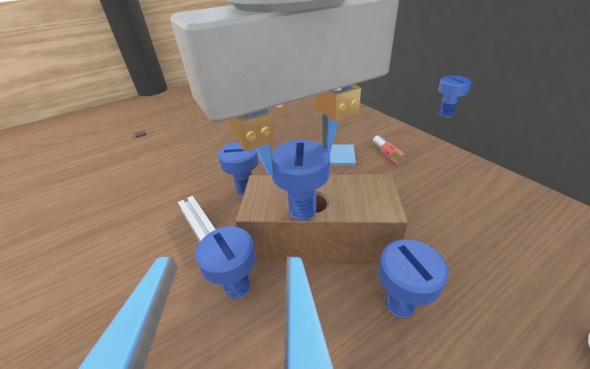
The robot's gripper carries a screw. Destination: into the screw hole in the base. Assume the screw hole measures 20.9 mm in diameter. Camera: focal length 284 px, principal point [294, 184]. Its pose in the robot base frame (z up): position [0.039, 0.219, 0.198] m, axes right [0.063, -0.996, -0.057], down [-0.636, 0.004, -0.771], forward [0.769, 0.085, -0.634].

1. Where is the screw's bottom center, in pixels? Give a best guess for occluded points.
[302, 211]
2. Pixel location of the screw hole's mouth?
[313, 201]
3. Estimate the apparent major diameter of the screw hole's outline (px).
27 px
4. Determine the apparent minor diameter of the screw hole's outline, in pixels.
19 px
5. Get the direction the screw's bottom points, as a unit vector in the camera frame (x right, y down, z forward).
[0.06, 0.77, 0.63]
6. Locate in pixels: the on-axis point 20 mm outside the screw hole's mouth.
[312, 181]
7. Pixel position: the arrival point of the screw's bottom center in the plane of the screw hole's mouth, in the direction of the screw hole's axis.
[302, 211]
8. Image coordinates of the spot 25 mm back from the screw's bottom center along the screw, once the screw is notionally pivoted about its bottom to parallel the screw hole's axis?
[301, 185]
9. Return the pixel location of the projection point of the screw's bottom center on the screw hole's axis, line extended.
[313, 201]
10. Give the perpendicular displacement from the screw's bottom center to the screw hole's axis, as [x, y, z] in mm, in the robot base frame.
[10.7, -7.6, 0.0]
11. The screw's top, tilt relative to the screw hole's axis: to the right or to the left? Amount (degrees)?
0 deg
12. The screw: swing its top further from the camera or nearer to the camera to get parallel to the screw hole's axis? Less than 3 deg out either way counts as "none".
none
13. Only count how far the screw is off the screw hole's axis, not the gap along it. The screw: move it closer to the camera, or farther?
Farther
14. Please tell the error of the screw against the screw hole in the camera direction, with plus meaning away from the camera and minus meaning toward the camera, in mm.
-10 mm
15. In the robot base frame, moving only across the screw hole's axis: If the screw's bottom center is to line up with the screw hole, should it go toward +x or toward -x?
+x
